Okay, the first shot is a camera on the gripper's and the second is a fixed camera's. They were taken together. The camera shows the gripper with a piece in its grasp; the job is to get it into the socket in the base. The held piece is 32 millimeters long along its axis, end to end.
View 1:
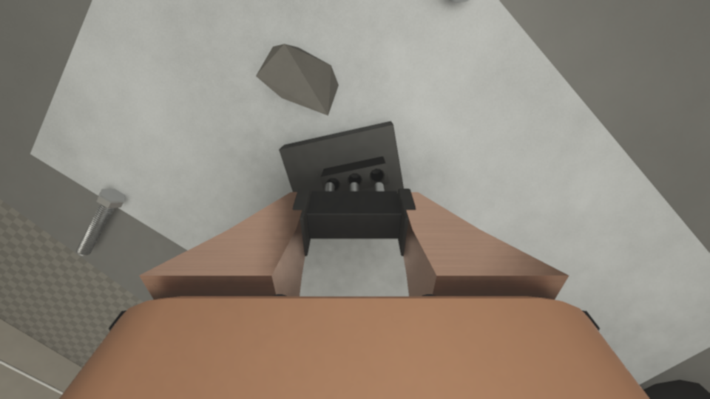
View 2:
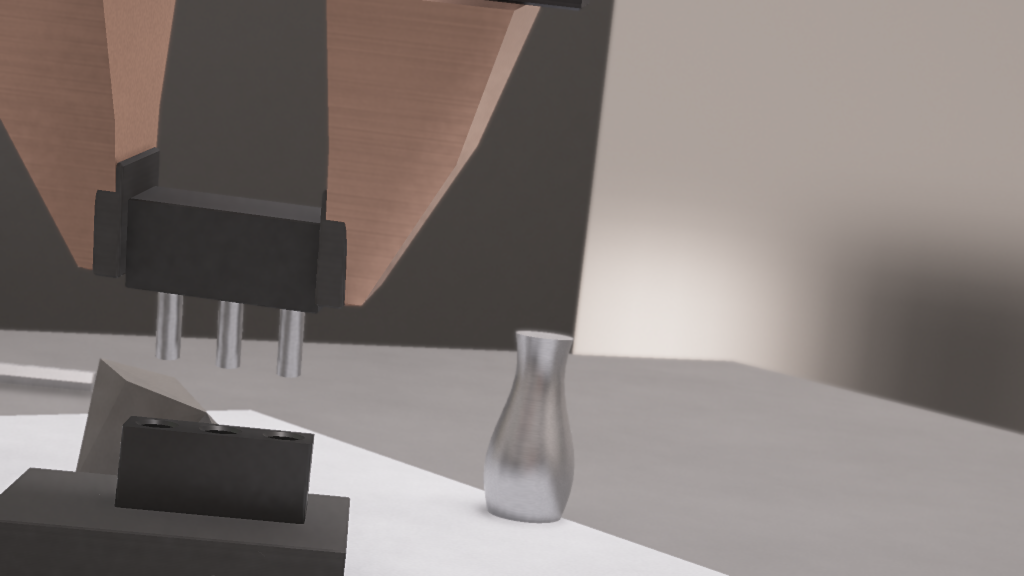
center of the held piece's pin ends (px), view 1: [354, 186]
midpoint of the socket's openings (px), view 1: [354, 180]
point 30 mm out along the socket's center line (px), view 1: [354, 202]
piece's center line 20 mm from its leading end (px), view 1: [354, 210]
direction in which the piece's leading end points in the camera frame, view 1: [0.00, -0.56, 0.83]
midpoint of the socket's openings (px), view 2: [220, 429]
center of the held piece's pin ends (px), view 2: [227, 364]
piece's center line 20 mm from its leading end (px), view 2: [233, 264]
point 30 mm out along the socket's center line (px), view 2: [236, 274]
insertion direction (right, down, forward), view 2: [-0.11, 0.99, 0.07]
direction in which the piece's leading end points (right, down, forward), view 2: [-0.10, 0.96, 0.26]
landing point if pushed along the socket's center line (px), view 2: [221, 428]
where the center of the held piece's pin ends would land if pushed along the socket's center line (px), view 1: [354, 178]
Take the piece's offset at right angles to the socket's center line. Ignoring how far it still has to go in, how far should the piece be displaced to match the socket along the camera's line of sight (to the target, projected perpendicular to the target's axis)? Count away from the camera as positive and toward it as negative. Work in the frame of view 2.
-1.2 mm
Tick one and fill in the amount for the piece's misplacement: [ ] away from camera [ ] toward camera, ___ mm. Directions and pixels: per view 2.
Away from camera, 1.2 mm
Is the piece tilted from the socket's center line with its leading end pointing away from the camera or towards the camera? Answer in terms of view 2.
away
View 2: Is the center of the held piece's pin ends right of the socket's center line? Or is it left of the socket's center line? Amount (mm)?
0.1 mm right
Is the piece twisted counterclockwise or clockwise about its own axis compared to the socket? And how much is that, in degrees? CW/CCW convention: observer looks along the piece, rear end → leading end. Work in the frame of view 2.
12° clockwise
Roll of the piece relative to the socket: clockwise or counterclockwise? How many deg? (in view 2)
12° clockwise
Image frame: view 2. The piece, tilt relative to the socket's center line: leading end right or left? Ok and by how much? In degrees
3° right
